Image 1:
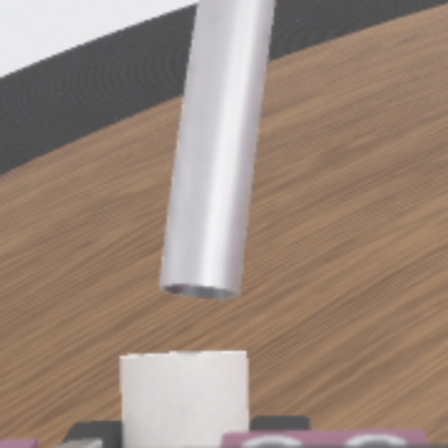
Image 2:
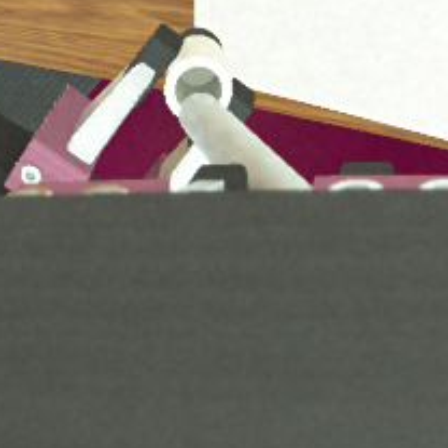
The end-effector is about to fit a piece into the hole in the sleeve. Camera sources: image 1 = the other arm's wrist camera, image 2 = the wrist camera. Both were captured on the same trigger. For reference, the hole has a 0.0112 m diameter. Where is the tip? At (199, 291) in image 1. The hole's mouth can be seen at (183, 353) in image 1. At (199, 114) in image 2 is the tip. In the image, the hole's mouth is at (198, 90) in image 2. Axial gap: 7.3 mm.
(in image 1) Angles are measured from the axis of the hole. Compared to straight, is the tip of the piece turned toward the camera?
Yes

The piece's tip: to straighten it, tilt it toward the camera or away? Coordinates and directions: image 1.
Away, by 7°.

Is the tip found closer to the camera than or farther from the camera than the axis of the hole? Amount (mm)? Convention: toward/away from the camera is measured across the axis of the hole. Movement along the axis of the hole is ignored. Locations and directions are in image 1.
Closer, 3.1 mm

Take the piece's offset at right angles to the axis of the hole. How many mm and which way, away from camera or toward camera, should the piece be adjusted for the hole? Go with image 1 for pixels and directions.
3.1 mm away from the camera.
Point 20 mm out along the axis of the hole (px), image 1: (180, 191)
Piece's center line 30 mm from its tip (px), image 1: (228, 61)
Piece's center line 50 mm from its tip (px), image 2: (256, 176)
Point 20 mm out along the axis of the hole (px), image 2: (199, 111)
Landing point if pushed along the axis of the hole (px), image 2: (199, 106)
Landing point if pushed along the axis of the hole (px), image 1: (200, 353)
